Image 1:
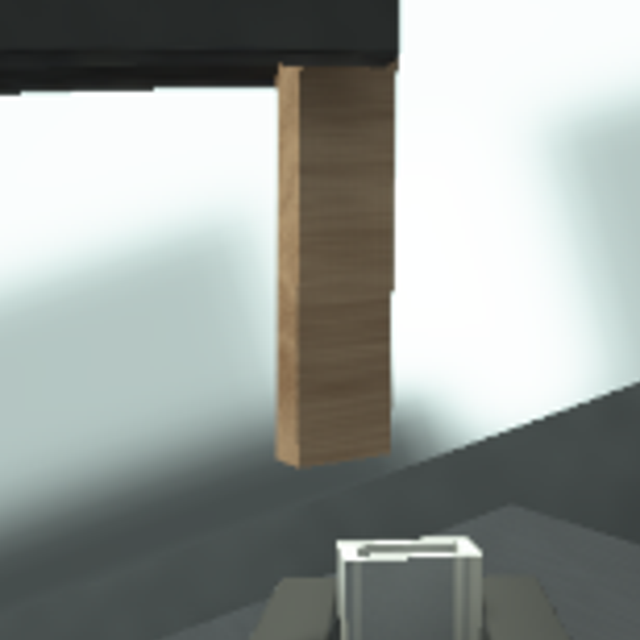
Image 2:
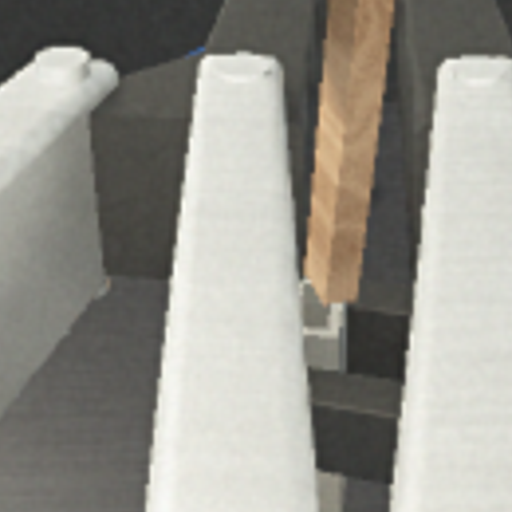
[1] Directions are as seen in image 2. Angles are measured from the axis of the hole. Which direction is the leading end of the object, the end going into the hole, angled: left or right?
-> left
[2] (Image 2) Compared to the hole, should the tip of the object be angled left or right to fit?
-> Right.
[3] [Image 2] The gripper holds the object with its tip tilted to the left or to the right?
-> The tip is tilted to the left.
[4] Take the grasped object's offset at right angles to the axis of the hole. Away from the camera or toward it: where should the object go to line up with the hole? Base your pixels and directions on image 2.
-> Away from it
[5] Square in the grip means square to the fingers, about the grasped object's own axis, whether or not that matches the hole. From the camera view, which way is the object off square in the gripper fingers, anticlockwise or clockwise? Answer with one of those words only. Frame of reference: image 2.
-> anticlockwise
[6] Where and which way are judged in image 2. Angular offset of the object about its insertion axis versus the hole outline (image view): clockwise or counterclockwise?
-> counterclockwise
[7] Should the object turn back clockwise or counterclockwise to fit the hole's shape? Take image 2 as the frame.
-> clockwise
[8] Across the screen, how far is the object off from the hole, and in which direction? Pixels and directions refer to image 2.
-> 1.8 mm to the right
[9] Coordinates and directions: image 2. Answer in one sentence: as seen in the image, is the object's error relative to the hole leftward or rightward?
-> Its error is rightward.
